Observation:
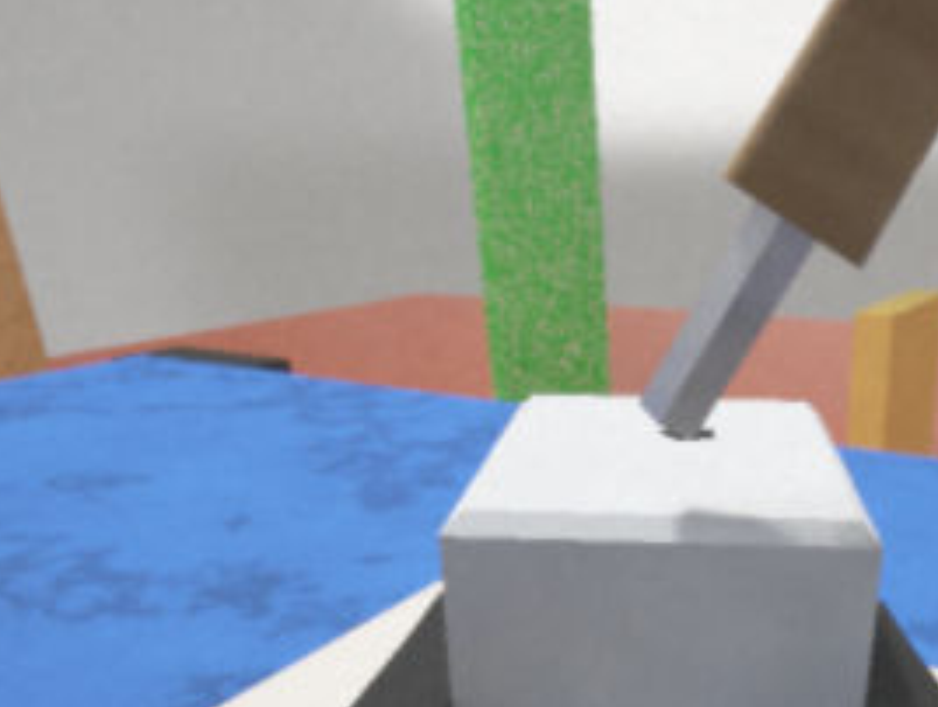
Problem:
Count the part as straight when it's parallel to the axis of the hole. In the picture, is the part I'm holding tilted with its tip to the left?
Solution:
Yes

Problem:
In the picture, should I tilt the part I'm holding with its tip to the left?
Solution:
No

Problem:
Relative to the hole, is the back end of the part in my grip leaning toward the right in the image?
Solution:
Yes

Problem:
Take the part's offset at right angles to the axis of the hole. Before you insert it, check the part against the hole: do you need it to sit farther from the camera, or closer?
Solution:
Farther

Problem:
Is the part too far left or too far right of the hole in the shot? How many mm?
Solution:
Left, 2 mm

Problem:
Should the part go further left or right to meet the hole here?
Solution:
right
